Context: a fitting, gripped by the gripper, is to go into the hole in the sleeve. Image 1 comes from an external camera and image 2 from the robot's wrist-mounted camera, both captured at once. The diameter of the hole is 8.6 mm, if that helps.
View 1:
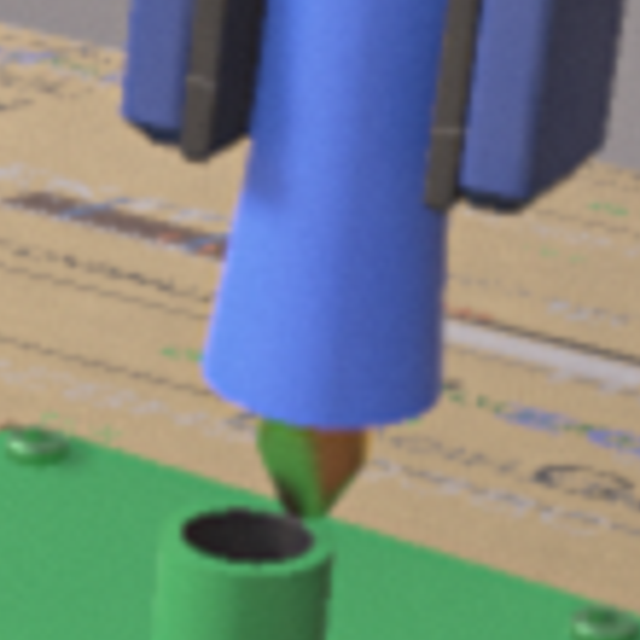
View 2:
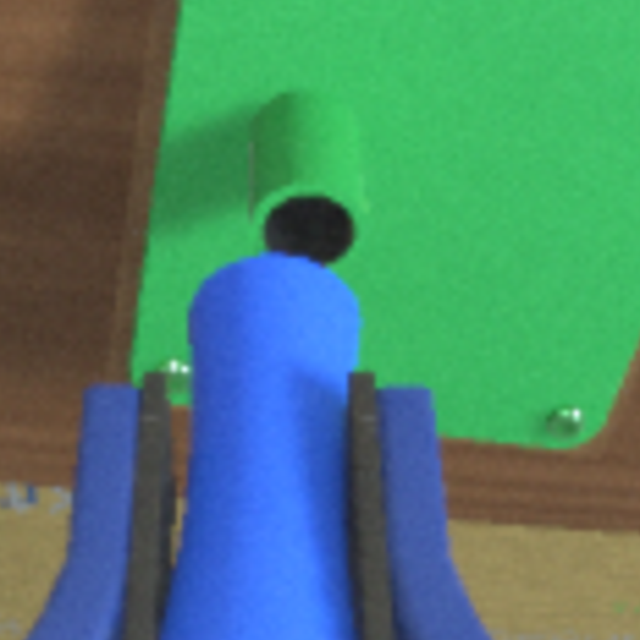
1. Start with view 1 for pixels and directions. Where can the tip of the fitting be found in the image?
(305, 510)
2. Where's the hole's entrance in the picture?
(247, 536)
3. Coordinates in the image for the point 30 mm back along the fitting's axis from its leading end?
(361, 78)
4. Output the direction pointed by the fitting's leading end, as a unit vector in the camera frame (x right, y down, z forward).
[-0.06, 0.88, 0.47]
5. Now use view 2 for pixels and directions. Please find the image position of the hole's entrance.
(308, 232)
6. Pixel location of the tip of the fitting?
(276, 261)
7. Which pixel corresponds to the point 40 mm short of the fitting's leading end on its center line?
(261, 579)
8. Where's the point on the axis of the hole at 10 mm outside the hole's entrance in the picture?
(311, 295)
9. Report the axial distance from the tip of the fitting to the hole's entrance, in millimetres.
1.7 mm
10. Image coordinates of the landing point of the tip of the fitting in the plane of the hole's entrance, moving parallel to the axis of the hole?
(276, 250)
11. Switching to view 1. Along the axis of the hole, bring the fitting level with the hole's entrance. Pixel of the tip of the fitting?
(303, 534)
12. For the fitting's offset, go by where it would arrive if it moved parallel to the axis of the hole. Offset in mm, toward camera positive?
-1.0 mm
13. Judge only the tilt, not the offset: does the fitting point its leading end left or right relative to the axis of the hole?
left
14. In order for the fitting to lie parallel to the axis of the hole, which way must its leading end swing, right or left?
right
